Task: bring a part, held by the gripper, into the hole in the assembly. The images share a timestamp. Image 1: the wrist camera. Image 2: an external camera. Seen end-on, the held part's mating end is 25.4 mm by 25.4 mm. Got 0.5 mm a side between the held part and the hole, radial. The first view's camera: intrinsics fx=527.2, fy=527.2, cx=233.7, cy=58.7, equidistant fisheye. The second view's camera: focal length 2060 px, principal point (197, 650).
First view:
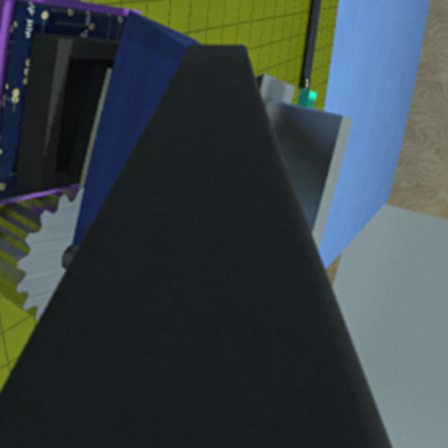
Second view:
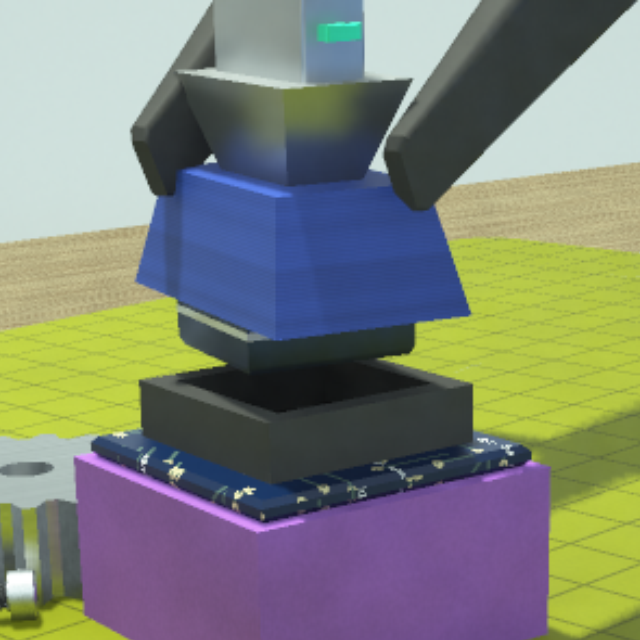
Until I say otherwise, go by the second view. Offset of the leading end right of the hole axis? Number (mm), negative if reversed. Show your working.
Leading end at (294, 349), hole at (303, 381)
Gap along the axis ≈ 4.4 mm
Pushed straight in, it lands at (295, 379)
Its miss has a component of 7.4 px left
Scale that way ≈ 7.0 px/mm
Offset = 7.4 / 7.0 = 1.1 mm
Final answer: -1.1

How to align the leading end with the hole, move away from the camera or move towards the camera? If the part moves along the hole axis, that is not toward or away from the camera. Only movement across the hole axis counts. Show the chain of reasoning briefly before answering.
The second view: leading end at (294, 349), hole at (303, 381)
The first view: leading end at (112, 126), hole at (99, 113)
Let g be the gap along the axis, d the offset away from the second view's camera, and s the offset to the right in the second view
s ≈ -1.1 mm
In the second view it looks 4.7 mm out along the axis: 0.97 g + 0.22 d = 4.7
In the first view it looks 1.9 mm across the axis (down is positive): 0.95 d - 0.32 s = 1.9
Solving: g = 4.5 mm, d = 1.6 mm
Final answer: Towards

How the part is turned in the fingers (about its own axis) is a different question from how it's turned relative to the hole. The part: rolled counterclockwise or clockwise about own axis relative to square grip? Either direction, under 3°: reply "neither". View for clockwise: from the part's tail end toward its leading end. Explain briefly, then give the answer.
Across its leading end, its midline runs from (216, 359) to (370, 339)
Square in the fingers, that would run from (246, 365) to (340, 333)
So it's rolled about 32° clockwise
Final answer: Clockwise

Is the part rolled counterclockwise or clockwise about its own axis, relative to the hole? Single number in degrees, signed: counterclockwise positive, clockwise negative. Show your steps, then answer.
Across its leading end, its midline runs from (216, 359) to (370, 339)
Matched to the hole, that would run from (223, 361) to (363, 337)
So it's rolled about 9° clockwise
Final answer: -9

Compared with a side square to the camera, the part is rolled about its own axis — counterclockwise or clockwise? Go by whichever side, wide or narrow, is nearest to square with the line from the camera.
Counterclockwise
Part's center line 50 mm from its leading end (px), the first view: (314, 188)
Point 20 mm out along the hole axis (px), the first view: (168, 135)
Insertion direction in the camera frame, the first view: [-0.88, -0.18, 0.44]
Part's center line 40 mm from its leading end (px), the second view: (287, 58)
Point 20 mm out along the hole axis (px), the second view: (299, 240)
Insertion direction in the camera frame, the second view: [0.04, 0.94, 0.35]
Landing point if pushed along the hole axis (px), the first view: (98, 121)

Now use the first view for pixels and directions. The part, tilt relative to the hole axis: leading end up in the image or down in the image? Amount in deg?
0°
